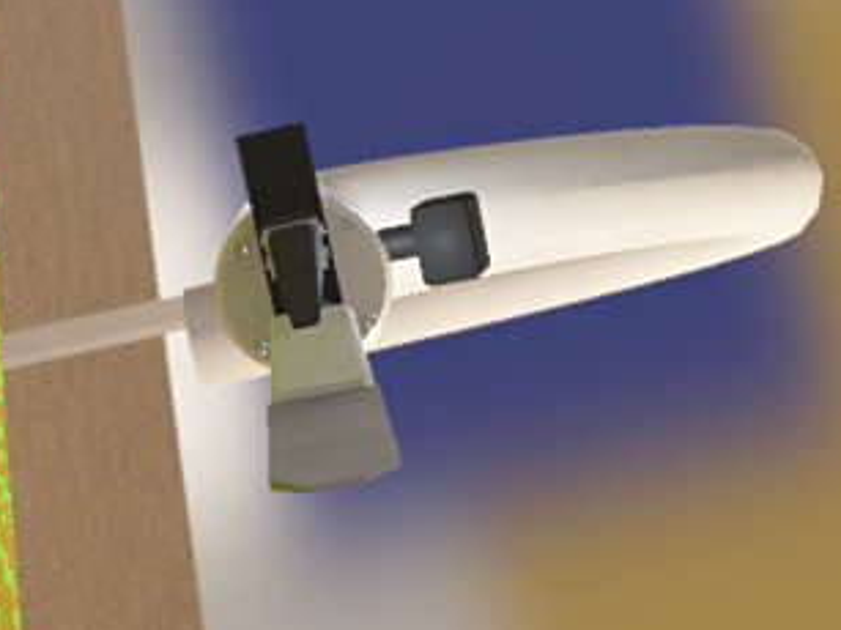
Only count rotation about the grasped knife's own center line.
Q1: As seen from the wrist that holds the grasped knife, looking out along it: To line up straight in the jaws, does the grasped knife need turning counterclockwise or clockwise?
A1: Clockwise
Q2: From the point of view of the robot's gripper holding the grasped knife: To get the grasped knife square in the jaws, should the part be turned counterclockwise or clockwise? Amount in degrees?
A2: Clockwise, 3 degrees
